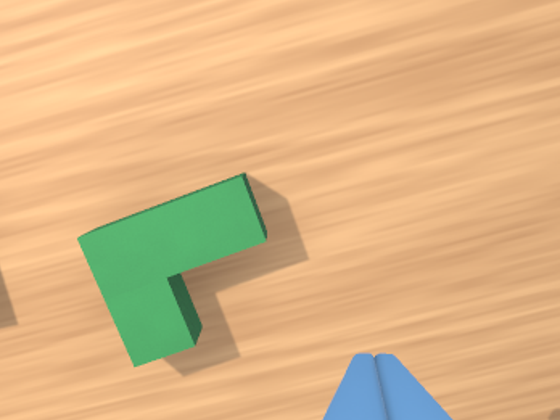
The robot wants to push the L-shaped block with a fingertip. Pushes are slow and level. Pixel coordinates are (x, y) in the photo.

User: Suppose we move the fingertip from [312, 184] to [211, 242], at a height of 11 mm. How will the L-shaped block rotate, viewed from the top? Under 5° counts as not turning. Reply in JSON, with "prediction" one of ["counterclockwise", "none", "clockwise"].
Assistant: {"prediction": "none"}
